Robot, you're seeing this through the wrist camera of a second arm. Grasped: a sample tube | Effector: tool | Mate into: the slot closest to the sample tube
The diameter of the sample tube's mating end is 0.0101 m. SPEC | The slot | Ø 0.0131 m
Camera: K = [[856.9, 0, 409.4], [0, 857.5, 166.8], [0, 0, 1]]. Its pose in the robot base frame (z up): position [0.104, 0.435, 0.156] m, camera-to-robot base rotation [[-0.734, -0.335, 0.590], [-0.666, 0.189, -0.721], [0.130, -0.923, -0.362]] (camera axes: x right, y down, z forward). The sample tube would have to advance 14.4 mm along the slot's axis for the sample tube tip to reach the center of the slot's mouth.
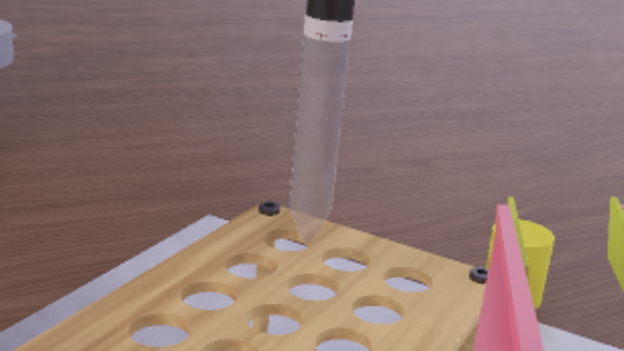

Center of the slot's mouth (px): (313, 286)
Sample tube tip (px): (307, 240)
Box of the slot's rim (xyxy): [286, 273, 339, 300]
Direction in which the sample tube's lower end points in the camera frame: [-0.13, 0.92, 0.36]
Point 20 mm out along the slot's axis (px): (320, 213)
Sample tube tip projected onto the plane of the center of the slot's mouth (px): (302, 293)
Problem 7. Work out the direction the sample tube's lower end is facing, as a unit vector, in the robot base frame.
[0.00, 0.00, -1.00]
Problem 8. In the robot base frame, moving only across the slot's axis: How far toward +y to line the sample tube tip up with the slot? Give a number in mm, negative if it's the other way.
-4.5
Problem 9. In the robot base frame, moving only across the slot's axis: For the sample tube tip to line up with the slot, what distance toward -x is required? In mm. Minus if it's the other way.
-1.1
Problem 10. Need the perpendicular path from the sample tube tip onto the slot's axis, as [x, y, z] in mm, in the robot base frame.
[1.1, -4.5, 0.0]
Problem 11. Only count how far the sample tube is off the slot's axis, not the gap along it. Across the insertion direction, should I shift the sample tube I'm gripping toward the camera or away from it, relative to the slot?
I should shift it away from the camera.
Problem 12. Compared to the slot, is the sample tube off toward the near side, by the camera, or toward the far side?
Toward the near side, 3.9 mm.
